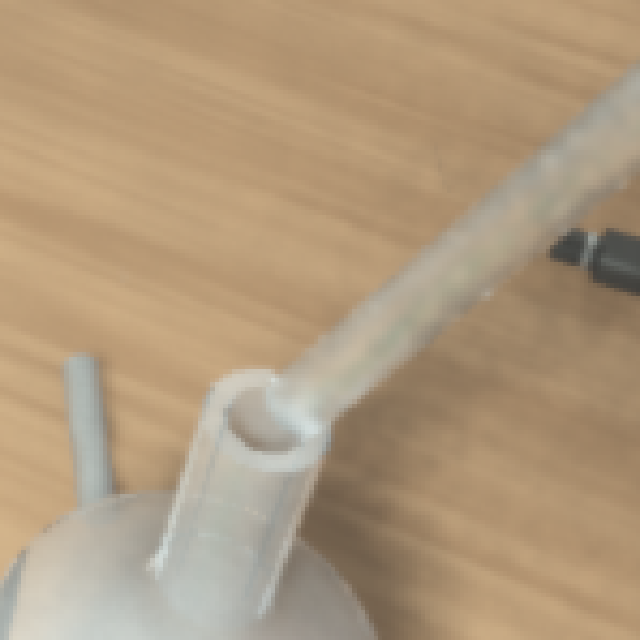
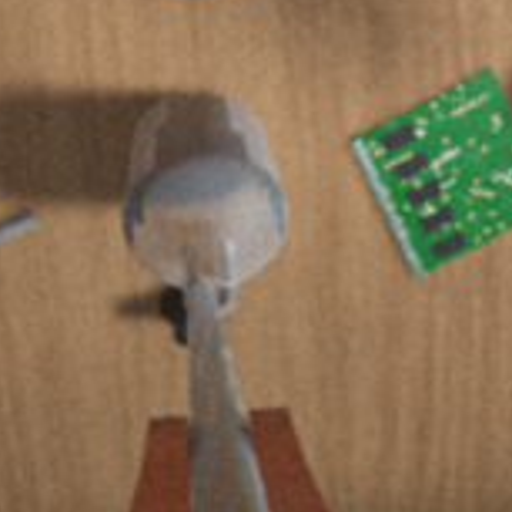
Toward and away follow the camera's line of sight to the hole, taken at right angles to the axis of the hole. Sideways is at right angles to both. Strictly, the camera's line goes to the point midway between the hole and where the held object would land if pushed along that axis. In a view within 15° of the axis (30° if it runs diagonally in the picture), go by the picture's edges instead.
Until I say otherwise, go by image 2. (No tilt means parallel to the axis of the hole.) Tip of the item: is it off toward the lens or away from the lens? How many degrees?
Away from the lens, 18.5°
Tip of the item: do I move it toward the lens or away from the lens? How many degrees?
Toward the lens, 18.5°
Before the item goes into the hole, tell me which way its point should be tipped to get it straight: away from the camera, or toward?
Toward
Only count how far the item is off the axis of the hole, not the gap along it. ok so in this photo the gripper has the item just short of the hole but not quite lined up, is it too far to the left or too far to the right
too far to the left
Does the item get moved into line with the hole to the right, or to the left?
right
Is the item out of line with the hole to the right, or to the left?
left
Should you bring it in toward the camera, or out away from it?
Out away from it
